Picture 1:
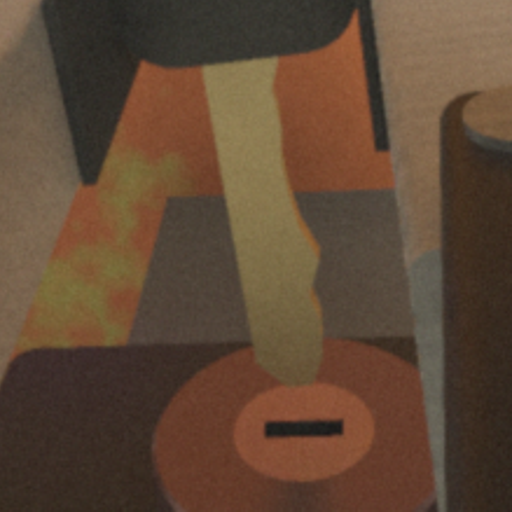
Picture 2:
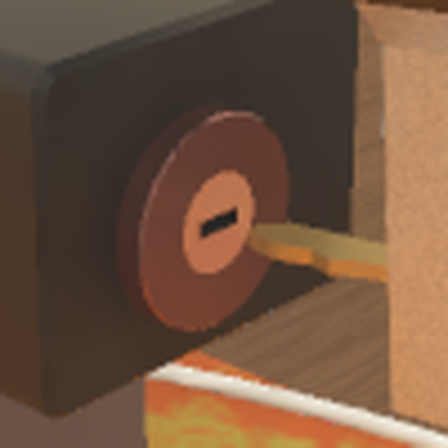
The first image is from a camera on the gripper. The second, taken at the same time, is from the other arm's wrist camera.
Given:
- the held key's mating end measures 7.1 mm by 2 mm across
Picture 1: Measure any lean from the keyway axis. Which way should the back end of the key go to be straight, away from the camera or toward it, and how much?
Away from the camera, 2 degrees.

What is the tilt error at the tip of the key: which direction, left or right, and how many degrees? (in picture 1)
Right, 5°

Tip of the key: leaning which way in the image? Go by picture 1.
Right
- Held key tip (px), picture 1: (300, 378)
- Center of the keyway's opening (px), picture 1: (303, 429)
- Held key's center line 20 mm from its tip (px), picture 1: (268, 188)
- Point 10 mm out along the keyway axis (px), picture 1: (297, 336)
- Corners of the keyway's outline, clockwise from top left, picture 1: (264, 421), (343, 419), (343, 436), (263, 438)
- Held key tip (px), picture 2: (252, 234)
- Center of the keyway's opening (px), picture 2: (218, 223)
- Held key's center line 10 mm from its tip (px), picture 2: (322, 251)
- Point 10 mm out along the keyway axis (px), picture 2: (282, 244)
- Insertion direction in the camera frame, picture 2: [-0.67, -0.26, 0.70]
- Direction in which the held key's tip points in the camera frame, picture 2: [-0.72, -0.19, 0.66]
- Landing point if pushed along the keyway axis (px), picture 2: (218, 223)
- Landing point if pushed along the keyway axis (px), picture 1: (303, 429)

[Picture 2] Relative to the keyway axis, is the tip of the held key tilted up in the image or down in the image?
Down

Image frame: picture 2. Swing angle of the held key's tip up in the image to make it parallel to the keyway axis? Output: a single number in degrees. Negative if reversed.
5
